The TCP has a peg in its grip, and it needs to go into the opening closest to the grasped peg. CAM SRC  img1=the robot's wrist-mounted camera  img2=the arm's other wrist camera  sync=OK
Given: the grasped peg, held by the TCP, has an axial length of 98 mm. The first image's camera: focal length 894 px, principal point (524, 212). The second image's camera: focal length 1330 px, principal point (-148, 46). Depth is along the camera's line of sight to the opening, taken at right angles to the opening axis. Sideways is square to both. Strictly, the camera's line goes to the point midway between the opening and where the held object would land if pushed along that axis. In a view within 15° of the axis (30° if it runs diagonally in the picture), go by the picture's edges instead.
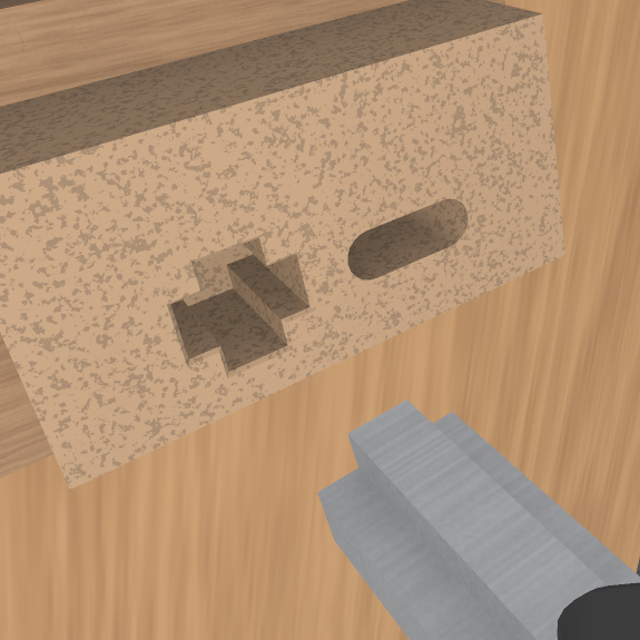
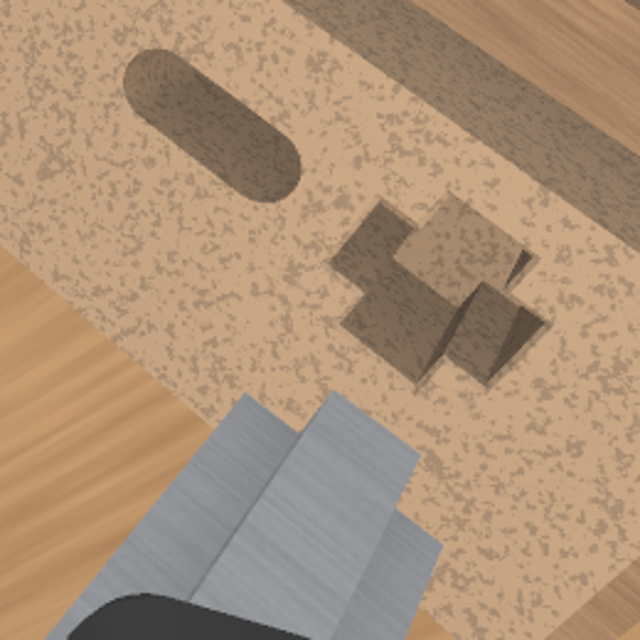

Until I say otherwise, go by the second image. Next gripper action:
Turn the peg 3.1° clockwise, as seen from its rear end. Then slide it straight in.
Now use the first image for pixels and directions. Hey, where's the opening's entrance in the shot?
(245, 307)
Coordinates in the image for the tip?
(394, 474)
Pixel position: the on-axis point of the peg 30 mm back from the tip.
(502, 589)
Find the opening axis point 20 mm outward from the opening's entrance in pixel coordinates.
(281, 345)
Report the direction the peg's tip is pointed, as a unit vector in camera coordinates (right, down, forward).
[-0.60, -0.31, 0.74]
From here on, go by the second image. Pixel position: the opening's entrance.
(430, 294)
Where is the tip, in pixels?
(315, 497)
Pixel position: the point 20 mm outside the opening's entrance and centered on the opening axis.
(401, 341)
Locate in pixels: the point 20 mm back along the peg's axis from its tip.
(260, 589)
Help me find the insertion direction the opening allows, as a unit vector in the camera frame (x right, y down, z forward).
[0.56, -0.18, 0.81]
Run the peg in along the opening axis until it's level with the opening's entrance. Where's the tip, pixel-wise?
(438, 295)
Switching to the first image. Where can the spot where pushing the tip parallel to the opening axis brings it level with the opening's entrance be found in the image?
(242, 311)
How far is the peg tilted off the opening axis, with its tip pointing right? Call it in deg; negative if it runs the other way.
0.0
